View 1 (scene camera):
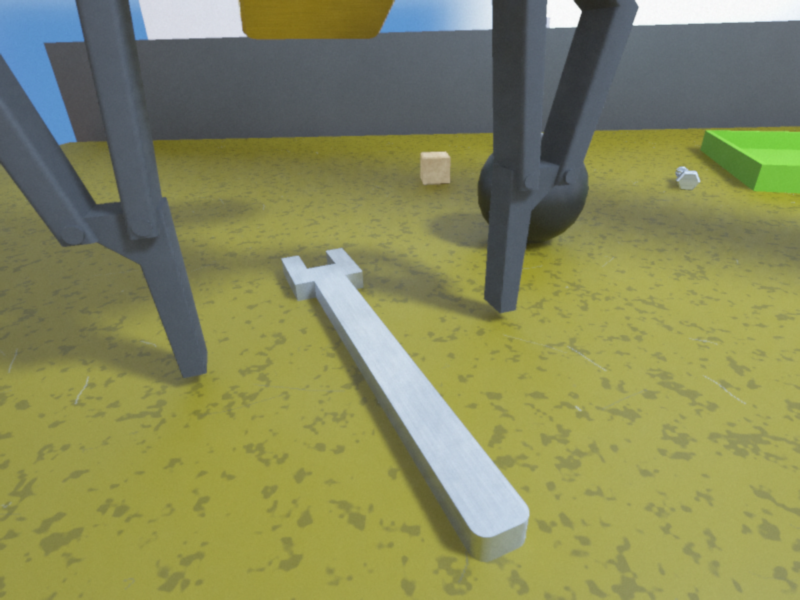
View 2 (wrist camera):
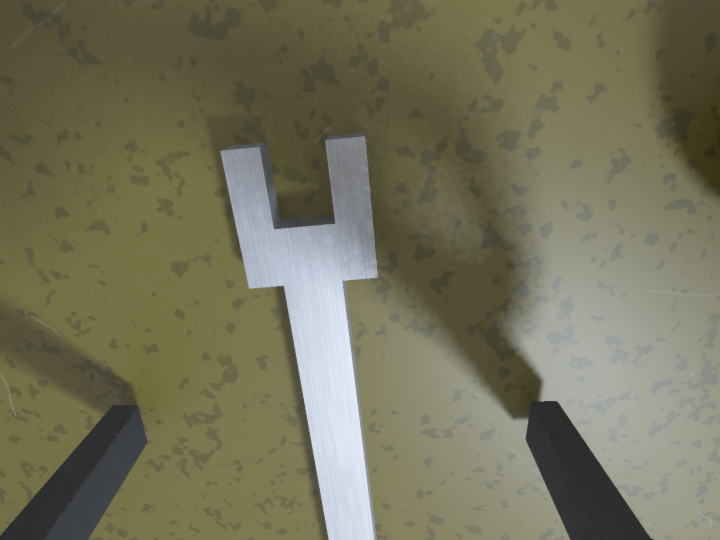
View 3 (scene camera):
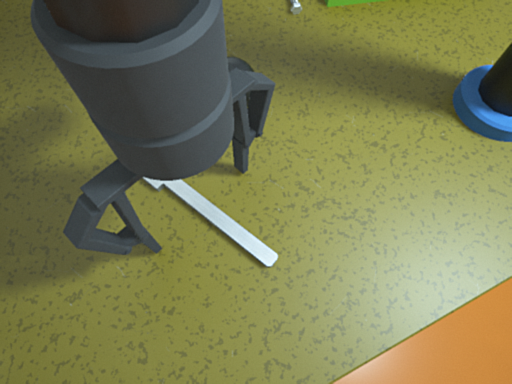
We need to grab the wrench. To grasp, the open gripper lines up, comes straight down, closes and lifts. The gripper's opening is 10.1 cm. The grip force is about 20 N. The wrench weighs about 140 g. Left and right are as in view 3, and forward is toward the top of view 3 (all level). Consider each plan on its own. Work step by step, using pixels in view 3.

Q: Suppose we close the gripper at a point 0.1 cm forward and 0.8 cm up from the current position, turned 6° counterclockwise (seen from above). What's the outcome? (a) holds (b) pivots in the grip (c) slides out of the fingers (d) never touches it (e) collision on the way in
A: Open fingertips: (159, 243) and (234, 162)
Their height above the table: 1.2 cm
Way in: clear.
Between the pads: nothing. They close 0.5 cm short of it.
Answer: d

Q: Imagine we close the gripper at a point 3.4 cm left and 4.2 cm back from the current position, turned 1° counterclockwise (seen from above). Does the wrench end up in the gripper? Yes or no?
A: Open fingertips: (110, 293) and (199, 209)
Their height above the table: 0.5 cm
Way in: a finger hits the wrench at (199, 199).
Answer: No

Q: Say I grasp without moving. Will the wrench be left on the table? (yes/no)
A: Open fingertips: (157, 243) and (238, 170)
Their height above the table: 0.5 cm
Way in: clear.
The fingers overlap it by 0.3 cm from their tips.
Width at the pads: 1.3 cm
Once gripped, the pads press on it head-on.
Weight: about 140 g
Center of mass: (200, 204), 0.1 cm horizontally from the middle of where it's gripped
The pads can hold that.
Answer: no

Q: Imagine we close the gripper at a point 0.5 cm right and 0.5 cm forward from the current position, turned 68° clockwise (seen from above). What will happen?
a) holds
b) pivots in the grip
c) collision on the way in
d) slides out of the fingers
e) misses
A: Open fingertips: (157, 183) and (256, 219)
Their height above the table: 0.4 cm
Way in: a finger hits the wrench at (150, 177).
Answer: c

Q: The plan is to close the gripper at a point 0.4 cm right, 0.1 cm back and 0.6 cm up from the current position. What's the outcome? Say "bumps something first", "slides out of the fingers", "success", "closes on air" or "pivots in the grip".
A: Open fingertips: (160, 242) and (242, 168)
Their height above the table: 1.1 cm
Way in: clear.
Between the pads: nothing. They close 0.3 cm short of it.
Answer: closes on air

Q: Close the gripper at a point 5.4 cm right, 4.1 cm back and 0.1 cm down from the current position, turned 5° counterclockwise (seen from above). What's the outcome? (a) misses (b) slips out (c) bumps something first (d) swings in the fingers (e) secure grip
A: Open fingertips: (221, 295) and (292, 206)
Their height above the table: 0.4 cm
Way in: clear.
The fingers overlap it by 0.4 cm from their tips.
Width at the pads: 1.2 cm
Once gripped, the pads press on it head-on.
Weight: about 140 g
Center of mass: (200, 204), 6.8 cm horizontally from the middle of where it's gripped
The pads can hold that.
Answer: e

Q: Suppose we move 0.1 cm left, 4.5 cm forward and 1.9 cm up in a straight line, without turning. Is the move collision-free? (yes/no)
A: Path of the gripper's tip: (200, 205) to (199, 152)
Height above the table: 0.5 cm to 2.4 cm
Nothing is in the way.
Answer: yes

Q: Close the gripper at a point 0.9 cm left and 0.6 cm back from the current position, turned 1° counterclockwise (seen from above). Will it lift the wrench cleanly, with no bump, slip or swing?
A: Open fingertips: (147, 250) and (228, 174)
Their height above the table: 0.5 cm
Way in: clear.
The fingers overlap it by 0.3 cm from their tips.
Width at the pads: 1.2 cm
Once gripped, the pads press on it head-on.
Weight: about 140 g
Center of mass: (200, 204), 0.3 cm horizontally from the middle of where it's gripped
The pads can hold that.
Answer: Yes
